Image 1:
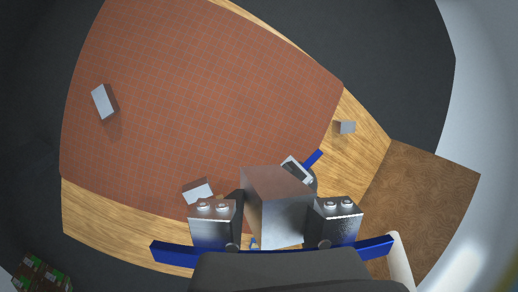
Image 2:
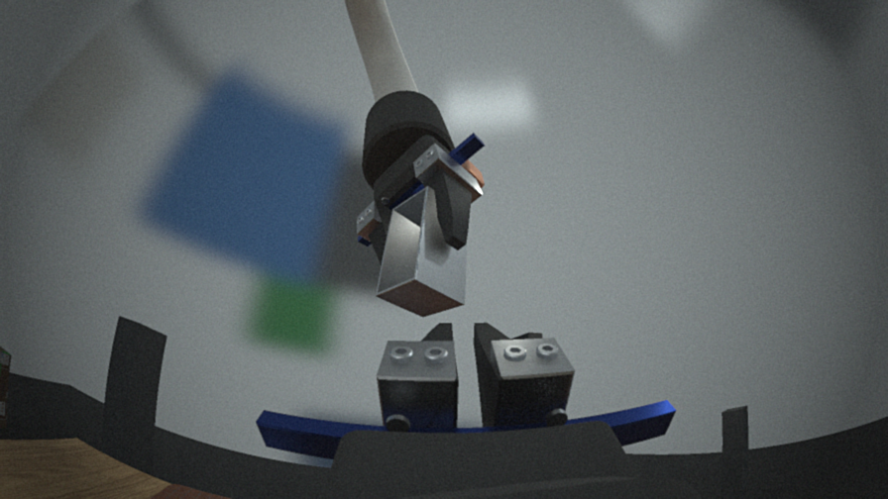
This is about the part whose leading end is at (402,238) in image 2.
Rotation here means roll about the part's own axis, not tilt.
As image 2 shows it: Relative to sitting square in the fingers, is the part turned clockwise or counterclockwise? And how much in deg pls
clockwise, 16 deg

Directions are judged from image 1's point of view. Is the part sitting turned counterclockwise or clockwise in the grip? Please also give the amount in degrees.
counterclockwise, 16 deg

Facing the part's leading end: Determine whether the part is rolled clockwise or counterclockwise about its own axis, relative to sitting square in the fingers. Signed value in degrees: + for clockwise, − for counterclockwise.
16

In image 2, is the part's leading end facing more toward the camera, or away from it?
toward
